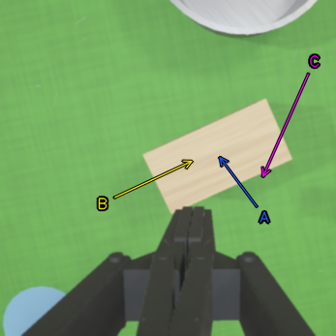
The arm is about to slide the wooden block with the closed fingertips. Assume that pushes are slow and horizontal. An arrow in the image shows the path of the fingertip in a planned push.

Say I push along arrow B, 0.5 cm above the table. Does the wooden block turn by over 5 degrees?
No.

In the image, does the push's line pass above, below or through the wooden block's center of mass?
Through it

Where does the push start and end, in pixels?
From (114, 197) to (191, 161)
